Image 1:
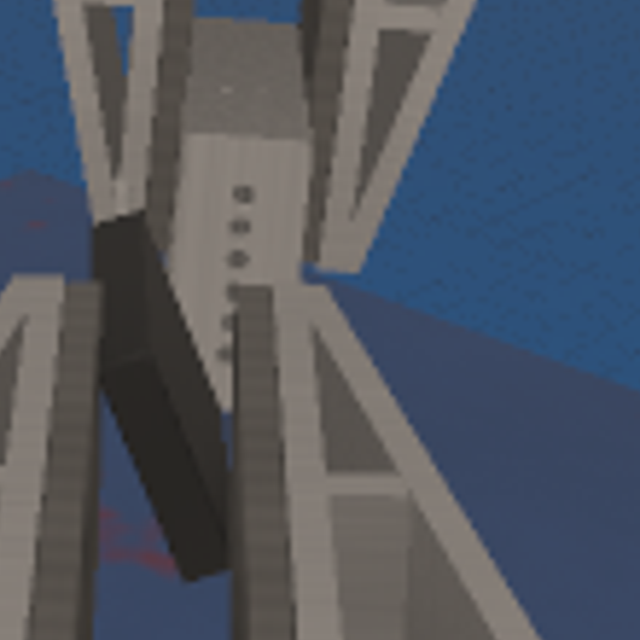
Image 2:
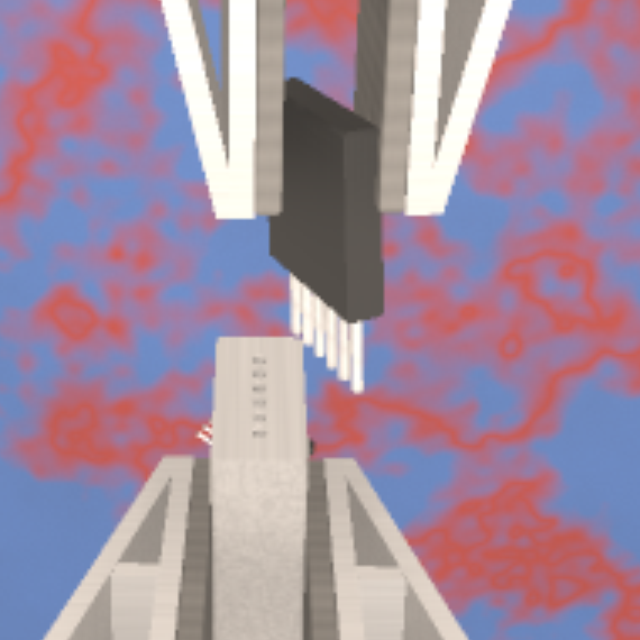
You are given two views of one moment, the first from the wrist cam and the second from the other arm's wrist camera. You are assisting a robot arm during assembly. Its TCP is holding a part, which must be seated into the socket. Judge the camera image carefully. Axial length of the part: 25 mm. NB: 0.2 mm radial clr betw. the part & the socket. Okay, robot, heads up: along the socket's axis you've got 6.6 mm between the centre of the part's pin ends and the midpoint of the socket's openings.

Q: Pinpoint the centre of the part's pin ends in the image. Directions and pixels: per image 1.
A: x=152, y=259

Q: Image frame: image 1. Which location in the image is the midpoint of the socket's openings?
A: x=235, y=276

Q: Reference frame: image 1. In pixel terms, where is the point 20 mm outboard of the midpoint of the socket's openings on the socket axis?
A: x=241, y=415

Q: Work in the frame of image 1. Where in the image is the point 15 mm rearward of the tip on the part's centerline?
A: x=161, y=377

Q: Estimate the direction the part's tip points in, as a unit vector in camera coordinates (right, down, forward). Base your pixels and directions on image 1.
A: [-0.02, -0.36, 0.93]

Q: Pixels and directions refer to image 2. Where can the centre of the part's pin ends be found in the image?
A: x=326, y=359

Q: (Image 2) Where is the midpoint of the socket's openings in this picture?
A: x=259, y=394

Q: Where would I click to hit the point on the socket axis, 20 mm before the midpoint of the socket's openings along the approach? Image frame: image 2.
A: x=261, y=213

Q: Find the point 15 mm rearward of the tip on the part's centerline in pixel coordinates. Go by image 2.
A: x=322, y=213

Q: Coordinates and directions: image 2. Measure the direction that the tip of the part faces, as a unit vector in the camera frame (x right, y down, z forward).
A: [0.05, 0.90, 0.43]

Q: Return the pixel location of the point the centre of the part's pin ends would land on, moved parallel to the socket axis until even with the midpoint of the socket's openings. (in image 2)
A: x=324, y=418

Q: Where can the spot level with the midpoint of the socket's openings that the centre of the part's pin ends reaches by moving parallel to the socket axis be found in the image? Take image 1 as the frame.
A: x=154, y=218

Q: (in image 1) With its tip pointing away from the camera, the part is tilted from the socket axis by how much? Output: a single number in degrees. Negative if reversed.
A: -4

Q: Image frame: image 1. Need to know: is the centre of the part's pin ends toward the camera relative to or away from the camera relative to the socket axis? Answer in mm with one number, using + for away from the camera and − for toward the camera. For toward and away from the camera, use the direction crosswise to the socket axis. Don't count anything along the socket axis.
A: -4.5

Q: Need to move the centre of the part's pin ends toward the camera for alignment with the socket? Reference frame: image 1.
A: No

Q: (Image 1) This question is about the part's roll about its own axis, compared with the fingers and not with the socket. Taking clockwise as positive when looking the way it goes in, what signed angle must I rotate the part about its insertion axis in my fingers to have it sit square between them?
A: 20°

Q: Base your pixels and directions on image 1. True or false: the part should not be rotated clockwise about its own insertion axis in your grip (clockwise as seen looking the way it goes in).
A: False

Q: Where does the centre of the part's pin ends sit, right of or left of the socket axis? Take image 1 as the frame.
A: Left

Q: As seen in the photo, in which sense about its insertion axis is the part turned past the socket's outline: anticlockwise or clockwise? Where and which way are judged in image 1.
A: anticlockwise

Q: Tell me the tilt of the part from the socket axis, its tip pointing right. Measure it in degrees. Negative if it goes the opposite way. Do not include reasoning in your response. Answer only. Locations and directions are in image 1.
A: -3

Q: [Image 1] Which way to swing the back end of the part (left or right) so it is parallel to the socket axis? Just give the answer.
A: Left

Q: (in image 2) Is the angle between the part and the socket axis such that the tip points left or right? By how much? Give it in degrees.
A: 3 deg right
